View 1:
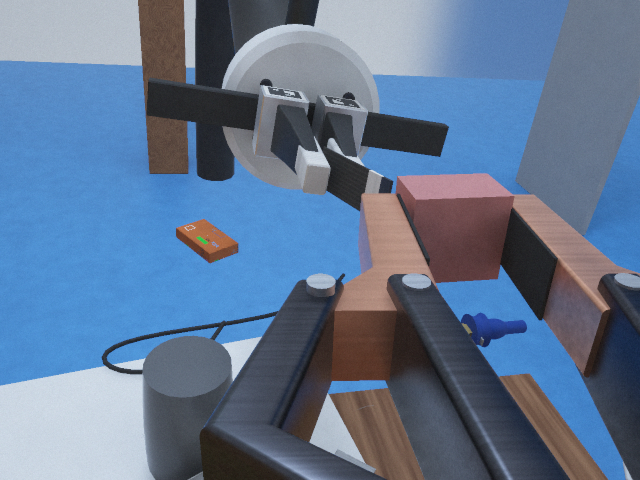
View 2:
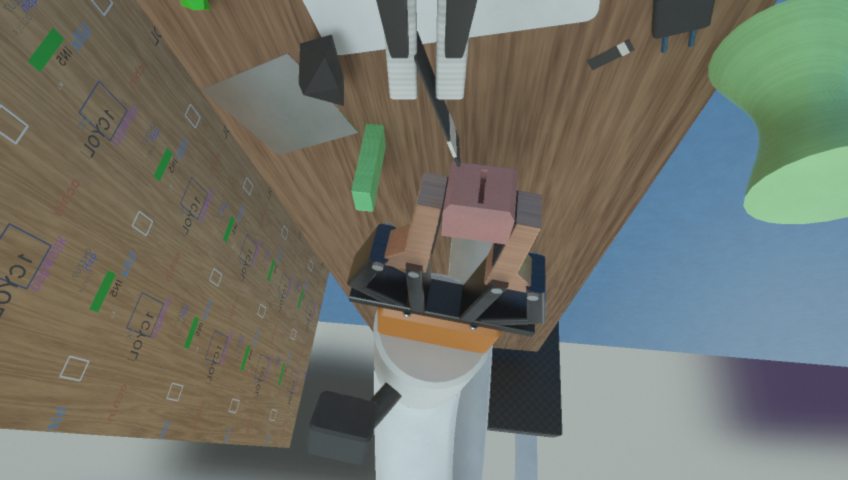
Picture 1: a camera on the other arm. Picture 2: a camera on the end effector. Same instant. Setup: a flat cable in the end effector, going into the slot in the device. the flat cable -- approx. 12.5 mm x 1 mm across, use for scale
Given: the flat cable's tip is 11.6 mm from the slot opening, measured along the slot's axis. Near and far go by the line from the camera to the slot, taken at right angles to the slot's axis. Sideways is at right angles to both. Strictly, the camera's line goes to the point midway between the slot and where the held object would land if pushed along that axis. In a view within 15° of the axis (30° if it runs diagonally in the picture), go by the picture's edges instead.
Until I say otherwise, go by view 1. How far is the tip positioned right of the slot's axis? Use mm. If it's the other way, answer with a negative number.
-8.4
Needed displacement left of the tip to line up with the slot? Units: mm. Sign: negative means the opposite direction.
-8.4
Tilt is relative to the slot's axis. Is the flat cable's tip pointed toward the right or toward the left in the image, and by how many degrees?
Toward the right, 17°
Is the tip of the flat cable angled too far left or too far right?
Too far right
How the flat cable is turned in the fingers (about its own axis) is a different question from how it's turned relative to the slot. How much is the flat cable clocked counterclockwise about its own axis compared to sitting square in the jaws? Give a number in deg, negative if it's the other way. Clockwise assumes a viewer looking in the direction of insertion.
-1
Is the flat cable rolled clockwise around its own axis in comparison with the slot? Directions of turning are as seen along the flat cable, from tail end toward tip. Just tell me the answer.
No
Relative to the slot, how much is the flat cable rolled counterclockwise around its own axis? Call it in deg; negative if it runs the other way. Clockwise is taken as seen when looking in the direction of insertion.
9
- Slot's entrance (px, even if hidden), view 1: [435, 212]
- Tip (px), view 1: [387, 203]
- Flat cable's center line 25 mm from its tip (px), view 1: [338, 175]
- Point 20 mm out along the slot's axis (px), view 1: [410, 182]
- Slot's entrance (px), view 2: [482, 186]
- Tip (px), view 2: [458, 152]
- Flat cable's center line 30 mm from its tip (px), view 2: [424, 65]
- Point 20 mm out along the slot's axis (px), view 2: [490, 141]
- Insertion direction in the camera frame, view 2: [0.00, 0.52, 0.85]
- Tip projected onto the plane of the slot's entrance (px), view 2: [456, 177]
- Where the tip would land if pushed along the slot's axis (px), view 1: [399, 222]
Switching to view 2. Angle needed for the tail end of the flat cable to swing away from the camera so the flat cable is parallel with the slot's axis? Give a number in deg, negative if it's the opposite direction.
-2
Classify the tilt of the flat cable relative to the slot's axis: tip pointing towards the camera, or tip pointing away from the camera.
Towards
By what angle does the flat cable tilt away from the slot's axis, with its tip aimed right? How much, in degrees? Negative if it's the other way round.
20
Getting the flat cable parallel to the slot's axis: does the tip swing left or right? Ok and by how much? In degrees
Left, 20°
